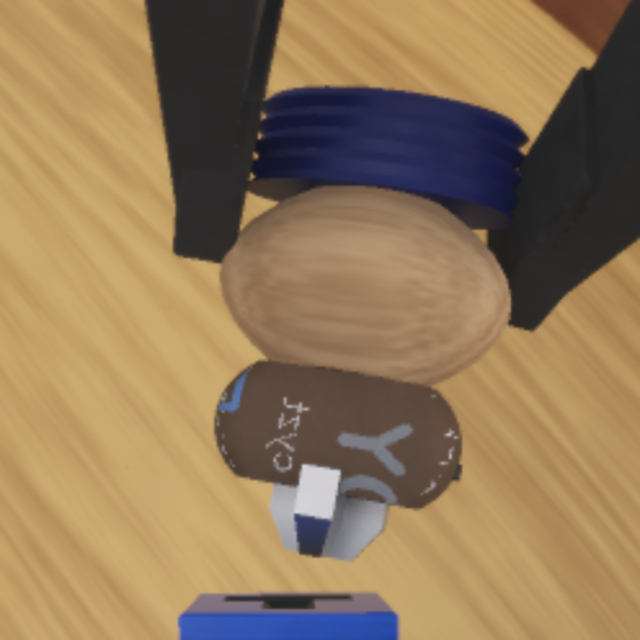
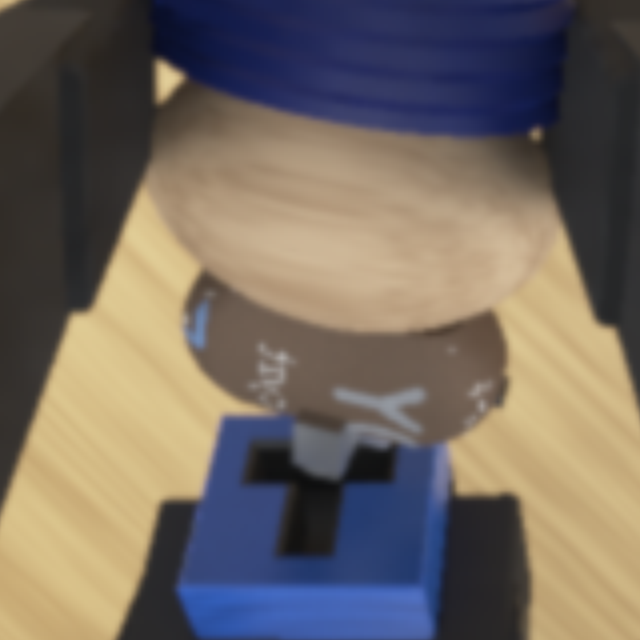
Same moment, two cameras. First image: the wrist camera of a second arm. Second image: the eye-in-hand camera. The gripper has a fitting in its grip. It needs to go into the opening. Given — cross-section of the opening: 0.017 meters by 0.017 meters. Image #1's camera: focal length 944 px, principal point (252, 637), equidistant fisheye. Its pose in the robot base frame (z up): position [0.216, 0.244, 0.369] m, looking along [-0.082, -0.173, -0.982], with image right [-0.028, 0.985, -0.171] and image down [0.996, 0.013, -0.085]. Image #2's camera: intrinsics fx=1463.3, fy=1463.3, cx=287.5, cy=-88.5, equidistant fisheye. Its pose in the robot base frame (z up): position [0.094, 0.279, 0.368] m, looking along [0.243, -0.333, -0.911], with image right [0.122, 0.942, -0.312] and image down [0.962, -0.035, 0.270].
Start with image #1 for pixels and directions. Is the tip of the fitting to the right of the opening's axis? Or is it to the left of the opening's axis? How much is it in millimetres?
3.9 mm right
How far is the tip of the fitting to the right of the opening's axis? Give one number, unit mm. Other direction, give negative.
3.9
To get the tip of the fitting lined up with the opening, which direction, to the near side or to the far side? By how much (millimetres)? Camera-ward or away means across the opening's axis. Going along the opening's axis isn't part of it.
2.1 mm to the near side
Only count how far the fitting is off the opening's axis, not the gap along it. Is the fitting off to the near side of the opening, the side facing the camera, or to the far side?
far
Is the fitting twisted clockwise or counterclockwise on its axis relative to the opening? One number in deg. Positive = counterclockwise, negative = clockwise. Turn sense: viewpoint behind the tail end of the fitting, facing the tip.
-11
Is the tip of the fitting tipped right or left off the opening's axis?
left
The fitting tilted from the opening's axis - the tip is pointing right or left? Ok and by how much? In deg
11 degrees left
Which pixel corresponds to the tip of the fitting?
(315, 555)
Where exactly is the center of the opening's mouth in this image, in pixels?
(288, 601)
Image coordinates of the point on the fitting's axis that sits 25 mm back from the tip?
(346, 383)
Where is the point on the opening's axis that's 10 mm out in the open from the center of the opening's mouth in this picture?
(287, 530)
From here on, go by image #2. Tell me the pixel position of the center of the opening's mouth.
(314, 495)
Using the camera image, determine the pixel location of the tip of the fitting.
(339, 446)
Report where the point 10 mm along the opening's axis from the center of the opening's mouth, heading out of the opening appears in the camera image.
(298, 439)
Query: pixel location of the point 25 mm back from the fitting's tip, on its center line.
(344, 290)
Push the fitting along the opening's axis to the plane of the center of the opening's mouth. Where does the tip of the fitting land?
(348, 481)
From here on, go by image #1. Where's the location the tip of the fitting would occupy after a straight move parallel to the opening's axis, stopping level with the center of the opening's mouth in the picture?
(315, 600)
